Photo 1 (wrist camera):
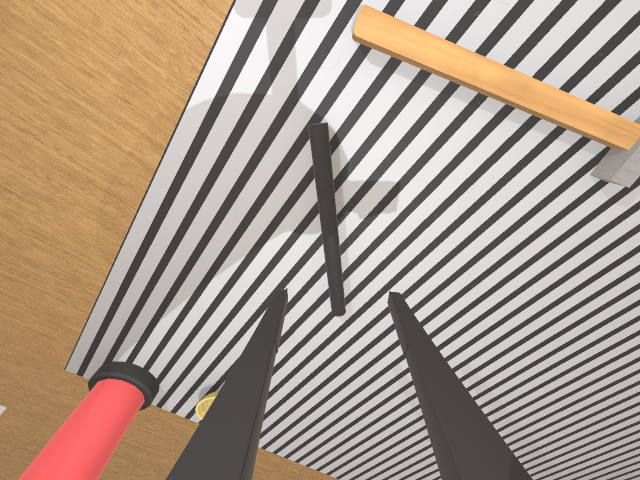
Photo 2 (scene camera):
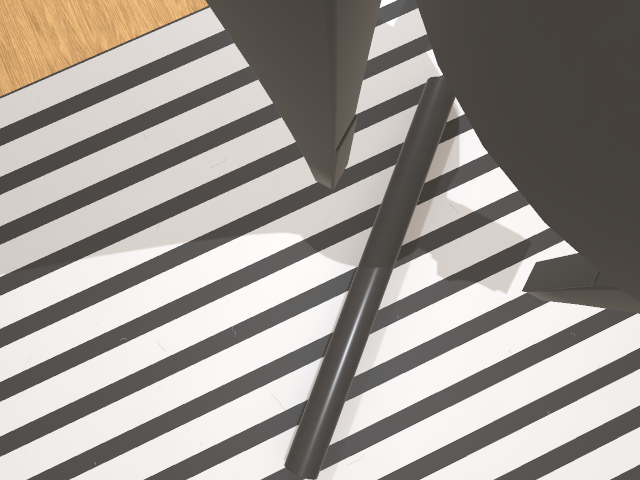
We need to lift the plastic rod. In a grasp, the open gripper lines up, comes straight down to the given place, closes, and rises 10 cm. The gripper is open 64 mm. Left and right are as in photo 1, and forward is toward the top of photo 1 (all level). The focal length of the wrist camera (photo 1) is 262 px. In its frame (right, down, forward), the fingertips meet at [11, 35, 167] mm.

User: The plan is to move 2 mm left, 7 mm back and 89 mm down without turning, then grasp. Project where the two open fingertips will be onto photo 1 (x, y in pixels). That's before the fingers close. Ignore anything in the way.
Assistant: [297, 240] and [365, 241]

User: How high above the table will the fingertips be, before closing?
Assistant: 26 mm

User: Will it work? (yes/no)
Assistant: no
